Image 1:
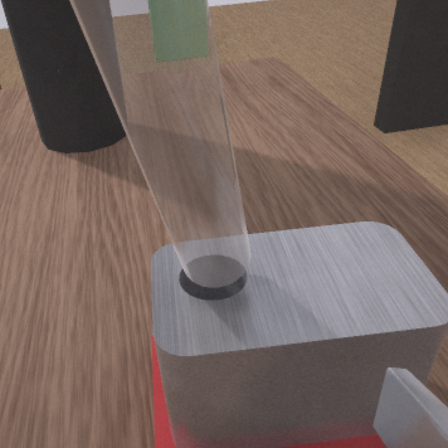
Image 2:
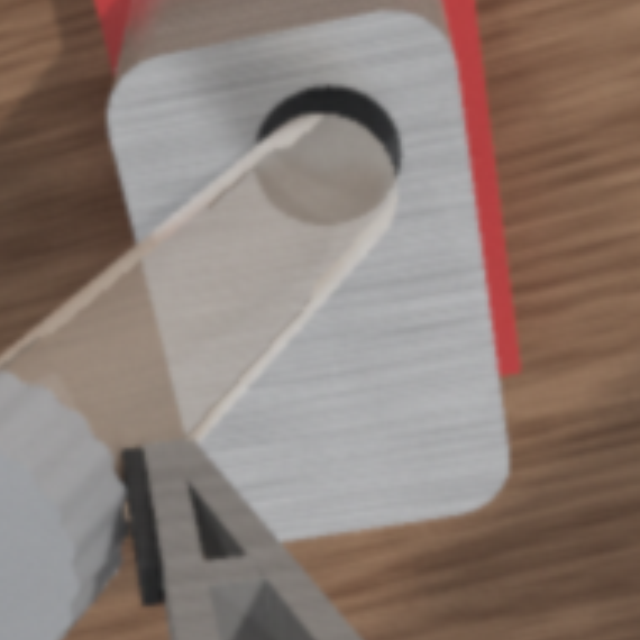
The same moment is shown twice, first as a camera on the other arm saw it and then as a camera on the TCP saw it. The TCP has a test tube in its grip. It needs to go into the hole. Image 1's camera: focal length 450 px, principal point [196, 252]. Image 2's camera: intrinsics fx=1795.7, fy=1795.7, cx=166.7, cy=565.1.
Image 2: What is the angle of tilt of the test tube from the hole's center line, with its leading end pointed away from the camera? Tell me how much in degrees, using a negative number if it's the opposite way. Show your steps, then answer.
Leading end at [327, 185]
50 mm back along its center line: [195, 312]
If it were straight, that would be at [336, 364]
The difference has a component of 48.7 px towards the camera
At about 7.78 px/mm, that's 48.7 / 7.78 = 6.3 mm
Its tail end leans asin(6.3 / 50) = 7° that way, so its leading end points away from the camera
Answer: 7

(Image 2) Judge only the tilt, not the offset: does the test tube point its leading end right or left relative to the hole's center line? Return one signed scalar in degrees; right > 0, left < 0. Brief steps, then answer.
Leading end at [327, 185]
50 mm back along its center line: [195, 312]
If it were straight, that would be at [336, 364]
The difference has a component of 137.5 px left
At about 8.77 px/mm, that's 137.5 / 8.77 = 15.7 mm
Its tail end leans asin(15.7 / 50) = 18° that way, so its leading end points right
Answer: 18

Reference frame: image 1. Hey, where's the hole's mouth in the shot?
[213, 276]

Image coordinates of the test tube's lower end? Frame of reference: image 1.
[216, 258]

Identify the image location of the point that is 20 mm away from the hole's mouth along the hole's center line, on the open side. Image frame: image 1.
[210, 221]

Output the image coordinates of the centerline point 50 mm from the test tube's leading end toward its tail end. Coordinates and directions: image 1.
[178, 127]

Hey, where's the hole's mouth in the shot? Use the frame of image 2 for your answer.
[327, 157]

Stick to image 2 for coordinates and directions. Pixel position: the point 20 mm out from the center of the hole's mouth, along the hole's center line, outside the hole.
[330, 217]

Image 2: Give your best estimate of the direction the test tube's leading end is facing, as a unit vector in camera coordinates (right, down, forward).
[0.37, -0.46, 0.81]

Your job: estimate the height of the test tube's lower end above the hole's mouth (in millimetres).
6.8 mm

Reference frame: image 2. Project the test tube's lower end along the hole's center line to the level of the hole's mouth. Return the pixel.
[326, 165]

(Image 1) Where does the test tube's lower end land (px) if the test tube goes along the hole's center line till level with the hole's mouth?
[217, 276]
